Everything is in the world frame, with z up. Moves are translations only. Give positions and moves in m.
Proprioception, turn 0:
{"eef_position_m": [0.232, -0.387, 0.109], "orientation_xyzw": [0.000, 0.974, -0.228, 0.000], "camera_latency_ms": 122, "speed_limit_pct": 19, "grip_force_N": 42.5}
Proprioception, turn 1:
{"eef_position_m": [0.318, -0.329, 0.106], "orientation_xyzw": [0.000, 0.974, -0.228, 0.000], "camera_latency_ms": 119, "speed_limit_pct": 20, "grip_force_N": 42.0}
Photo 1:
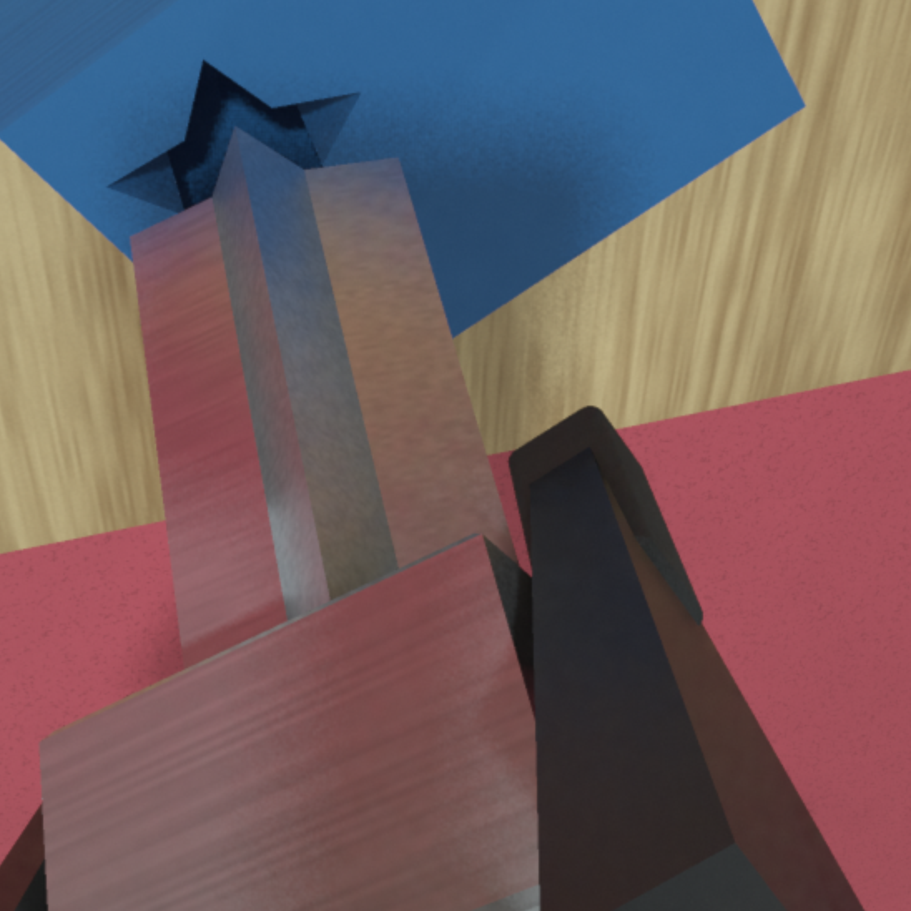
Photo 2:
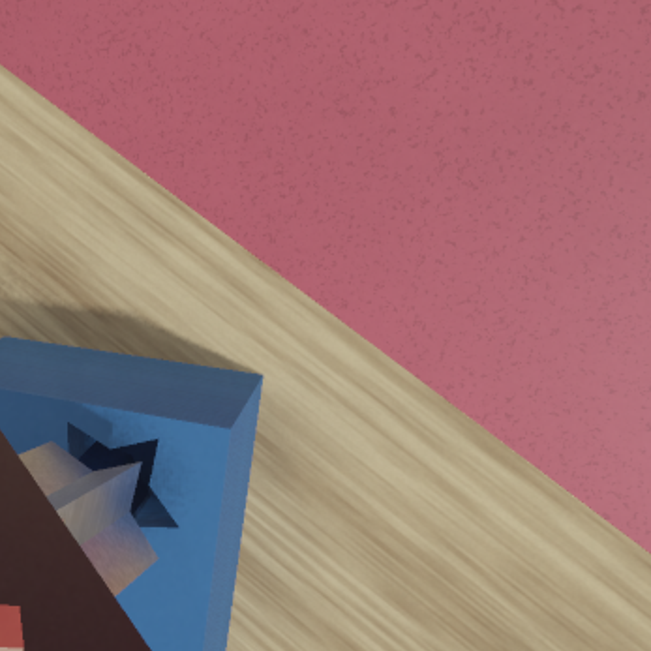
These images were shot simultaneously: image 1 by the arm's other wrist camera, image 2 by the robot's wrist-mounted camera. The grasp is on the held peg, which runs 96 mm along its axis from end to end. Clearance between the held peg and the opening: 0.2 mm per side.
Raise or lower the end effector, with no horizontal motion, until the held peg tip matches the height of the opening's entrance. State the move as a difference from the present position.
[0.000, 0.000, -0.011]
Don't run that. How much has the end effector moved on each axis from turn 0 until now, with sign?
[0.086, 0.058, -0.003]
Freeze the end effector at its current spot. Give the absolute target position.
[0.318, -0.329, 0.106]
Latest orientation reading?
[0.000, 0.974, -0.228, 0.000]
